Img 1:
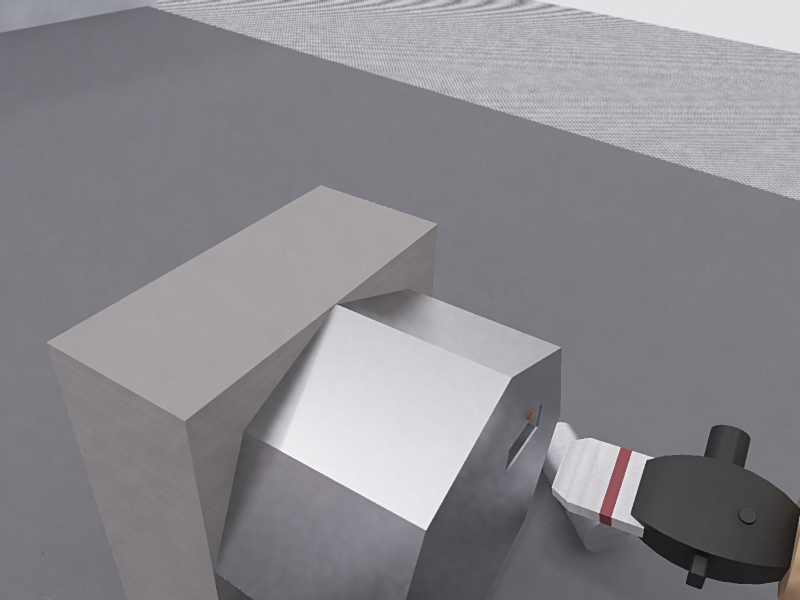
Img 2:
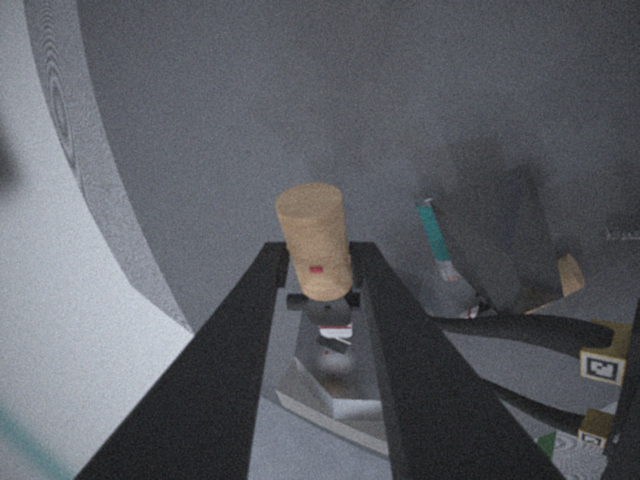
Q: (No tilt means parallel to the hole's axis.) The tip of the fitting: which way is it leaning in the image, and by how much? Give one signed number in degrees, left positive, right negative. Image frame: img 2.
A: -6°

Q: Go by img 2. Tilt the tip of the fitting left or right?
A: Left

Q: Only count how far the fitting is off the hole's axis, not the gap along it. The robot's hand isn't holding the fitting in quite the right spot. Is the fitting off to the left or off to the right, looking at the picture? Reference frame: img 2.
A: It's off to the right.

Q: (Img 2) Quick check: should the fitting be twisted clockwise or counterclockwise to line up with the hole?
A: clockwise

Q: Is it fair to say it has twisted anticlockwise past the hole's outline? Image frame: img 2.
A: Yes

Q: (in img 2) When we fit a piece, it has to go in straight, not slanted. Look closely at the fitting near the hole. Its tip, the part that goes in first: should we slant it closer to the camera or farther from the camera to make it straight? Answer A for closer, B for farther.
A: A

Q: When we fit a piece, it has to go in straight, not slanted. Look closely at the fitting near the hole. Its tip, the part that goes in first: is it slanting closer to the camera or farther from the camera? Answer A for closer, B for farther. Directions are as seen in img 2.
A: B

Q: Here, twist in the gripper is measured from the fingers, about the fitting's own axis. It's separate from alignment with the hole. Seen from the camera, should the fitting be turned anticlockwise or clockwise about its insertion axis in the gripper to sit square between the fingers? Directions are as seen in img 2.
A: Anticlockwise

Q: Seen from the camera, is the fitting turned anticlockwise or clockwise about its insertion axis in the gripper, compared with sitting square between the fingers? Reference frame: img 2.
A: Clockwise

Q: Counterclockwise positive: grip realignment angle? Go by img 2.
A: +5°
